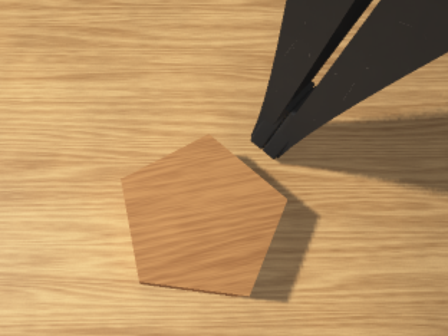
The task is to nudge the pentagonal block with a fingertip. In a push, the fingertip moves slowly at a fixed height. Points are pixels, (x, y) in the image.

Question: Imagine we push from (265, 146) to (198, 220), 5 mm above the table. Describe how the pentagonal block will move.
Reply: It slides along with almost no turn.
